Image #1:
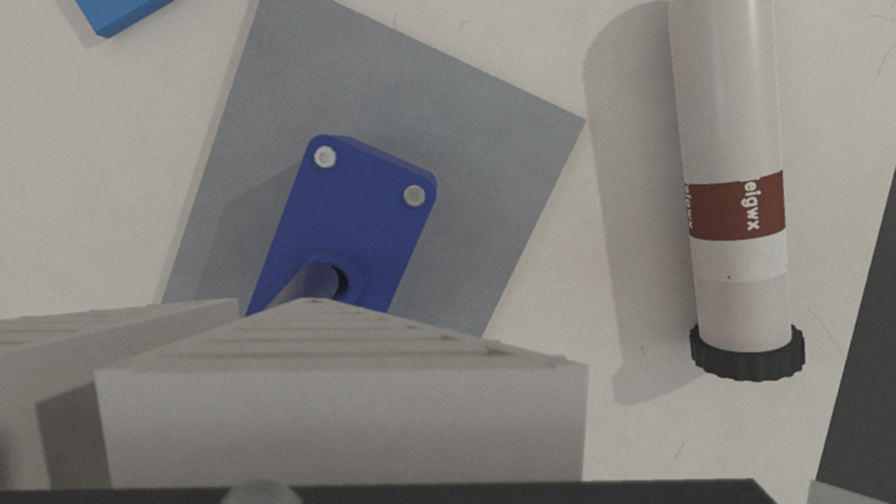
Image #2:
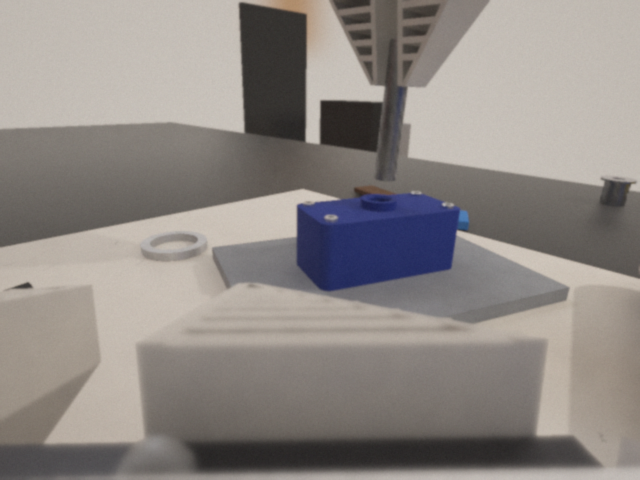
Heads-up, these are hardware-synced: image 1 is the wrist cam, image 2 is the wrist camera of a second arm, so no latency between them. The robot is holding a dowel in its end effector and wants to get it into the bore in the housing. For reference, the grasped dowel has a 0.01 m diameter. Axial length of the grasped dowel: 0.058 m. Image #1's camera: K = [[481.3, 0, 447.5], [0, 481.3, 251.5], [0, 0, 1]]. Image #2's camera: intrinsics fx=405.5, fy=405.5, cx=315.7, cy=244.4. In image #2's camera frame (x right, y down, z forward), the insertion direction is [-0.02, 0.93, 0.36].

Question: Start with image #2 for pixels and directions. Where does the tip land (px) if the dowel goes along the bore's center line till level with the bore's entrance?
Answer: (383, 196)
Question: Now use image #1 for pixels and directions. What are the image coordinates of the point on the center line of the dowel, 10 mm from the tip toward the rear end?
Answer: (309, 293)
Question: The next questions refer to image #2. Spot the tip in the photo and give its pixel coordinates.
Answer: (384, 178)
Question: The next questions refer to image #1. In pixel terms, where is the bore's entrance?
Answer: (327, 285)
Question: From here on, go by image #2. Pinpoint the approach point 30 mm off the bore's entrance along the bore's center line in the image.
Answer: (383, 132)
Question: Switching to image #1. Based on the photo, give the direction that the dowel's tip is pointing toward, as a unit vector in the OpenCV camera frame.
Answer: [-0.07, -0.22, 0.97]
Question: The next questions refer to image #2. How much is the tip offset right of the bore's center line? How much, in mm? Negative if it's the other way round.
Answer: +1.9
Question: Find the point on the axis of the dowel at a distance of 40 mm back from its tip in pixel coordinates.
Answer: (396, 87)
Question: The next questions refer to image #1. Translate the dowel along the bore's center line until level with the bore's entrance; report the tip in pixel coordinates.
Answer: (326, 271)
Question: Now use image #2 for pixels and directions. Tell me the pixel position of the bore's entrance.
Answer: (378, 198)
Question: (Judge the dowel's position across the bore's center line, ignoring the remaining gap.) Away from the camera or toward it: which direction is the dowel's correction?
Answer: Toward the camera.
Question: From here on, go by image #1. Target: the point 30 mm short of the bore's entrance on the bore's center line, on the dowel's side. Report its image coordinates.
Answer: (294, 327)
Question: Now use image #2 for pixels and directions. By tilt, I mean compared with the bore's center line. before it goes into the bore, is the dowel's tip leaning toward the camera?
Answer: no
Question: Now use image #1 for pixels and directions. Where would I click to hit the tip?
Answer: (318, 280)
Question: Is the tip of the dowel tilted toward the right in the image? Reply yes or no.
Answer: no
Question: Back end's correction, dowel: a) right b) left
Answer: b
